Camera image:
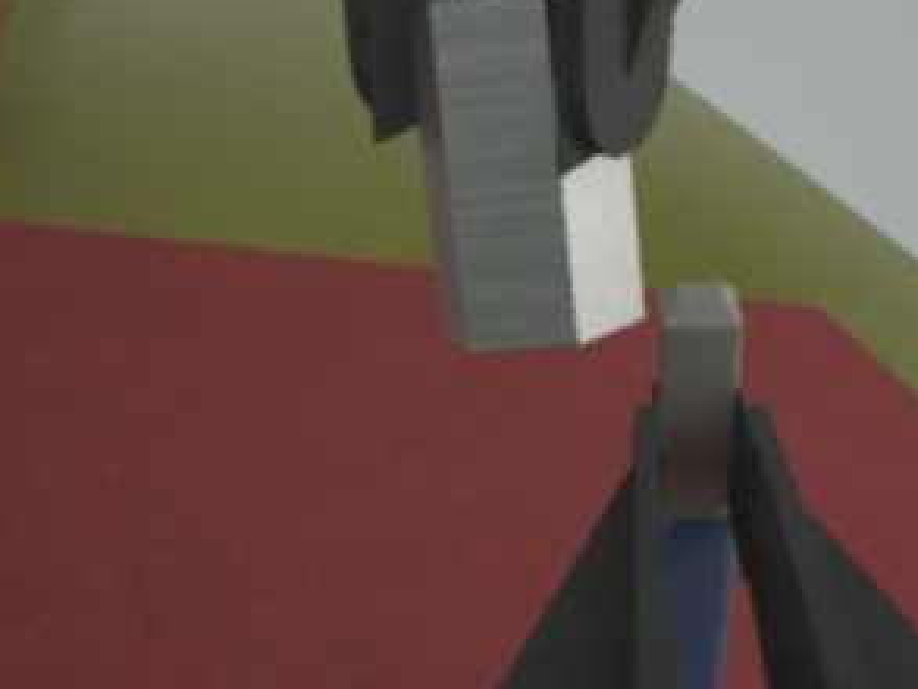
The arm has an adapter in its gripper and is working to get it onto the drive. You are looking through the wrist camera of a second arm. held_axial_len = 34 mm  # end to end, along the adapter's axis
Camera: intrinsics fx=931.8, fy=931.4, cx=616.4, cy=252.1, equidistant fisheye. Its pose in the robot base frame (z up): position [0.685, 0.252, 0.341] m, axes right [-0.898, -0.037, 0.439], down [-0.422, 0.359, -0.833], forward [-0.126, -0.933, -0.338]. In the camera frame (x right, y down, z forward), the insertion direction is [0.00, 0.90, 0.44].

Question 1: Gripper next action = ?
Swing the adapter's rear end 5.7° to the right and 16.9° nearer to the camera, pivoting on its leading end. Turn it 5.1° anticlockwise, as seen from its rear end. Shift the adapter 17.6 mm to the right and 14.0 mm further from the camera. Then slide it straight on.
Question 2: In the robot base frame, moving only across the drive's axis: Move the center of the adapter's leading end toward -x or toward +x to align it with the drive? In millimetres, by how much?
-x, 14.9 mm
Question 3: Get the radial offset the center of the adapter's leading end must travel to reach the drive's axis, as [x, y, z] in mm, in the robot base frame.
[-14.9, -14.4, 8.6]
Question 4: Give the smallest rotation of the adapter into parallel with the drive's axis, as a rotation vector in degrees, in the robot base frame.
[-15, -6, 8]
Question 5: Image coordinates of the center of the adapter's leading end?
x=541, y=326
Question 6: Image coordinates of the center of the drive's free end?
x=699, y=291
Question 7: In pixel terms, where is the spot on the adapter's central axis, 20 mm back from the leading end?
x=520, y=135
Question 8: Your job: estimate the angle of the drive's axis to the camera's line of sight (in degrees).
61.7°
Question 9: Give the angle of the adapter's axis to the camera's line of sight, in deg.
76.9°
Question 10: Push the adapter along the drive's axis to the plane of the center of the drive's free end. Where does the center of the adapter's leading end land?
x=543, y=353
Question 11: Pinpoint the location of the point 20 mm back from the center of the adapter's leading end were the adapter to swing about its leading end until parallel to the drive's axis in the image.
x=534, y=145
